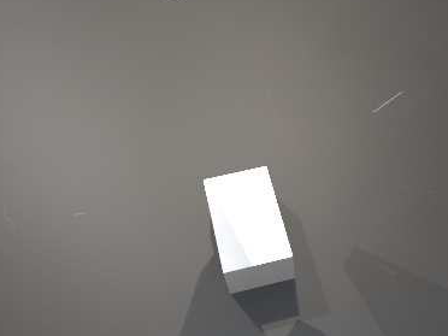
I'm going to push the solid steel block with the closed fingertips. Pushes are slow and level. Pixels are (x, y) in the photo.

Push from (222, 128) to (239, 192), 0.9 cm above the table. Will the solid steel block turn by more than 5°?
No
